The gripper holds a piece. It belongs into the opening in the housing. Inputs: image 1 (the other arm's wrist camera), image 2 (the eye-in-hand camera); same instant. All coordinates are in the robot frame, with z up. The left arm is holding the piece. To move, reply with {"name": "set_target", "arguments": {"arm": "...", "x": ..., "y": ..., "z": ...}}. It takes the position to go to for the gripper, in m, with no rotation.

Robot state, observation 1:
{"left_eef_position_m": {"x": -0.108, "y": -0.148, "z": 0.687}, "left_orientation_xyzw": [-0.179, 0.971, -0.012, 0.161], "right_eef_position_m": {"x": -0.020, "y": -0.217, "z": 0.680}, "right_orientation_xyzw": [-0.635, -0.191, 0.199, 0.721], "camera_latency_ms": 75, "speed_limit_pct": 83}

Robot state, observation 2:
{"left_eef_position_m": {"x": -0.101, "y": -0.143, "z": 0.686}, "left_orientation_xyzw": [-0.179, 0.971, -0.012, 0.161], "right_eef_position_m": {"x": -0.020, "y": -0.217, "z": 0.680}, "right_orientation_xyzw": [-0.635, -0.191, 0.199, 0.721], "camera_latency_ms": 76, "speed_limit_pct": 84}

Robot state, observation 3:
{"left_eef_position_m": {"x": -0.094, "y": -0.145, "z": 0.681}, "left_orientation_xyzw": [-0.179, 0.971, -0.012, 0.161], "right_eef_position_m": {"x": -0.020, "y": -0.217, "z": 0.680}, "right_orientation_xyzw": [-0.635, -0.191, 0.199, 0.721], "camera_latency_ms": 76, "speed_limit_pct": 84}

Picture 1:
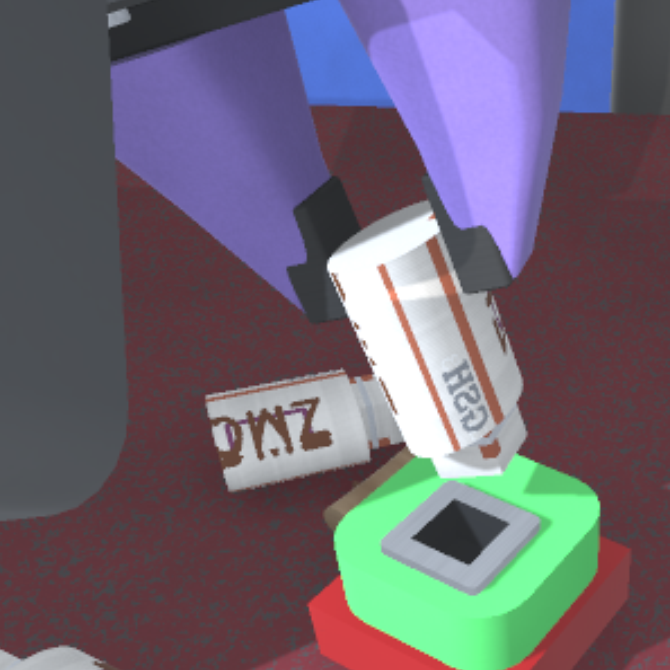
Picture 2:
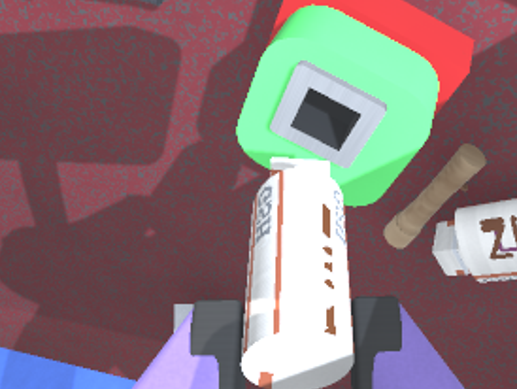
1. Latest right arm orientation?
[-0.635, -0.191, 0.199, 0.721]
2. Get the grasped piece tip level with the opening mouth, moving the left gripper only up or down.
{"name": "set_target", "arguments": {"arm": "left", "x": -0.094, "y": -0.145, "z": 0.669}}
